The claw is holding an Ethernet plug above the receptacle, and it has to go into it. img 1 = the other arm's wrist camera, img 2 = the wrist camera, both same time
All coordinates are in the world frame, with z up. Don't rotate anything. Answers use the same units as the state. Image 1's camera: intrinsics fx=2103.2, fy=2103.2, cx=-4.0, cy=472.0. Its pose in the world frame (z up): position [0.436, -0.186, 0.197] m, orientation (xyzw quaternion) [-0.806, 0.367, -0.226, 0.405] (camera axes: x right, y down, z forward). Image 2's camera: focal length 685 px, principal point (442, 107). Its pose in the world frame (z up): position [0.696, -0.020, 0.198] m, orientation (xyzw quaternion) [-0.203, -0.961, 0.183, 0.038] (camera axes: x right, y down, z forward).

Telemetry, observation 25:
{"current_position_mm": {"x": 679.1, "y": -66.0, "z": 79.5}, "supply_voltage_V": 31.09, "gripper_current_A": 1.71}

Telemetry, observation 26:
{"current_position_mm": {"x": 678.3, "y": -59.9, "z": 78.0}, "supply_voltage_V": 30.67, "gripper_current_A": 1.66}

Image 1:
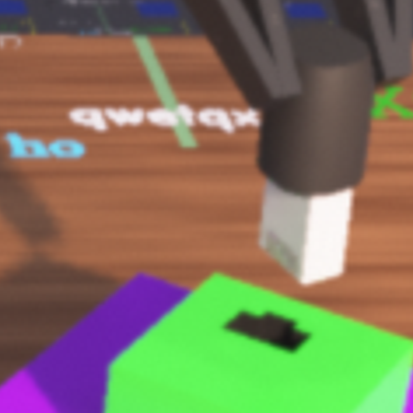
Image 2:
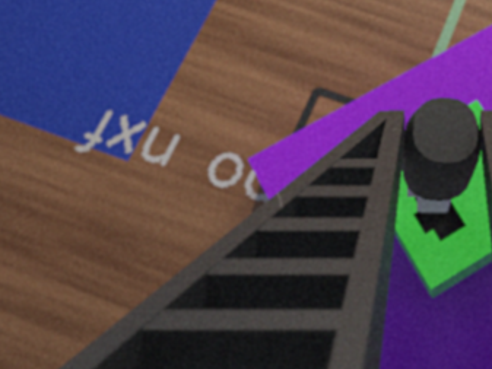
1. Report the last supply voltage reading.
30.67 V
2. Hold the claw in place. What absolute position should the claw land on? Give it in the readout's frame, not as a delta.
{"x": 678.3, "y": -59.9, "z": 78.0}
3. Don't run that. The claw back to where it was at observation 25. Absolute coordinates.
{"x": 679.1, "y": -66.0, "z": 79.5}
